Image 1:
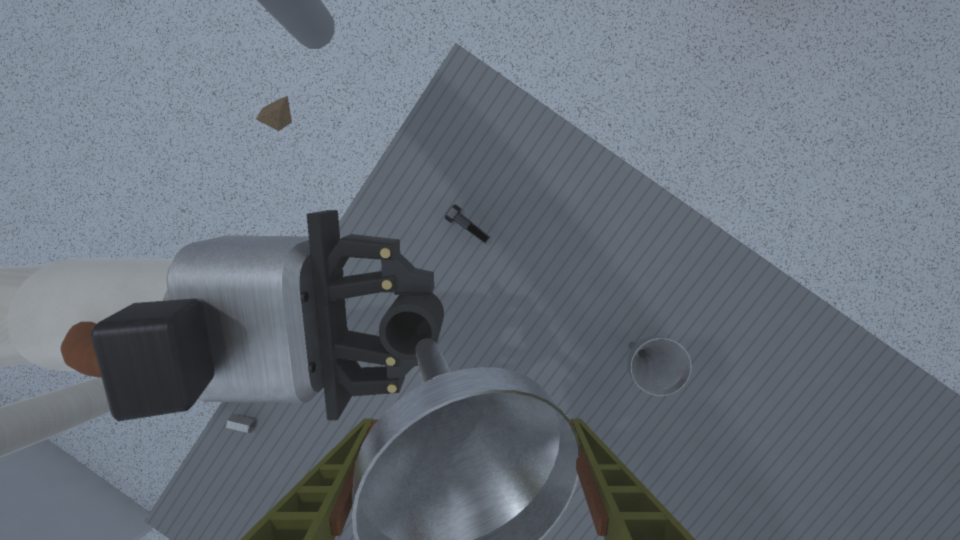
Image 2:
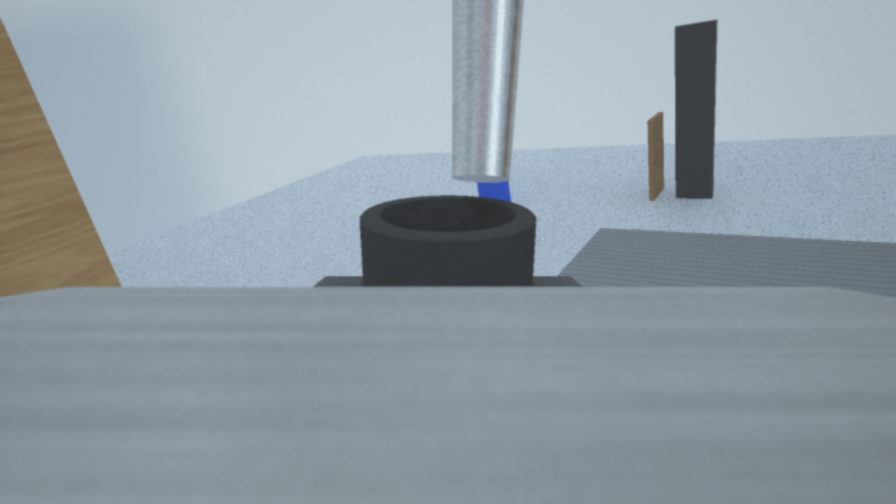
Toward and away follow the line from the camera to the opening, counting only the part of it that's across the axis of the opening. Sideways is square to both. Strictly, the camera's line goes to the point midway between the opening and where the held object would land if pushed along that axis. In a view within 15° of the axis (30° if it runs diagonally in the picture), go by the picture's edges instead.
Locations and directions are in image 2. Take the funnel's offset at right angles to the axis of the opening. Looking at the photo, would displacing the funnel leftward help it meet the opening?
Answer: Yes
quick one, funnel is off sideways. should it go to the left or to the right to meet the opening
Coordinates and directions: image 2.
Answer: to the left
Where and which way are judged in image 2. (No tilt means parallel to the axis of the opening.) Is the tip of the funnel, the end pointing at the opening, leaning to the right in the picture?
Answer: No
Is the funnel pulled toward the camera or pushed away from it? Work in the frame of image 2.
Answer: pushed
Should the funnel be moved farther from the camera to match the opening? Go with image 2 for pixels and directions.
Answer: No
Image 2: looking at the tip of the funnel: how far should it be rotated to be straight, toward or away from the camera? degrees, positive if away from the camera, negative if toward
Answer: +17.6°
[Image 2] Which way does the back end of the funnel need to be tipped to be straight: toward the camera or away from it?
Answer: The back end needs to be tipped toward the camera.
